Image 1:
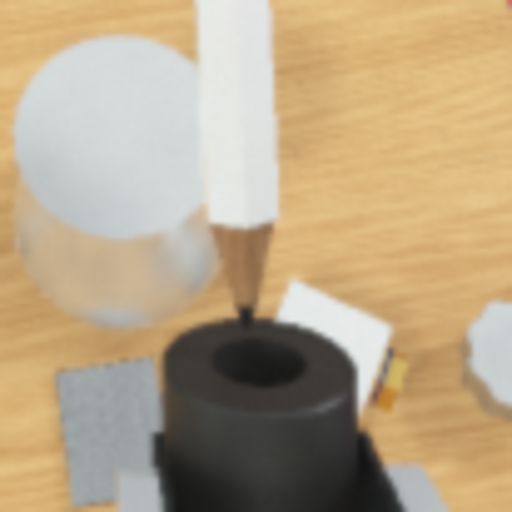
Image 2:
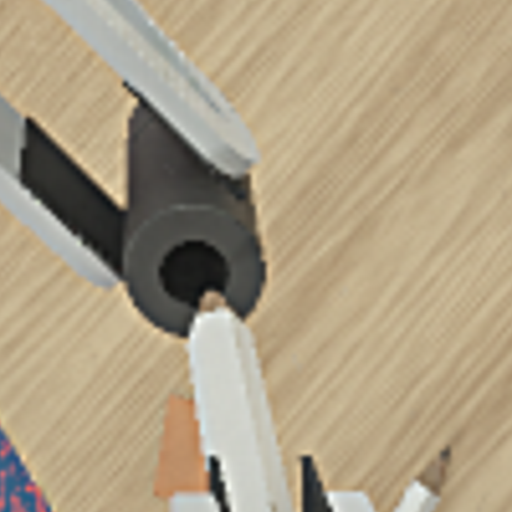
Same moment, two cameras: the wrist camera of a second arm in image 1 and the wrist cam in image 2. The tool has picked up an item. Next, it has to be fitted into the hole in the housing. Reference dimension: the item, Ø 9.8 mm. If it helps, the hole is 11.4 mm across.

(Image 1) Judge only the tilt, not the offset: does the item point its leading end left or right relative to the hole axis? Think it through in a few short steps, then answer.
Leading end at (247, 328)
30 mm back along its center line: (234, 82)
If it were straight, that would be at (245, 84)
The difference has a component of 10.6 px left
At about 8.44 px/mm, that's 10.6 / 8.44 = 1.3 mm
Its tail end leans asin(1.3 / 30) = 2° that way, so its leading end points right
=> right
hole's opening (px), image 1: (258, 362)
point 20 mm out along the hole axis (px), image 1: (257, 197)
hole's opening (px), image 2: (194, 273)
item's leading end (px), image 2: (209, 288)
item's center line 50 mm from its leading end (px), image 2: (249, 497)
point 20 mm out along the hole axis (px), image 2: (199, 342)
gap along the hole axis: 2.9 mm
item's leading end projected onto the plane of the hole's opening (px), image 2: (208, 279)
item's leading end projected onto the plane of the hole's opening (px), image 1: (247, 352)
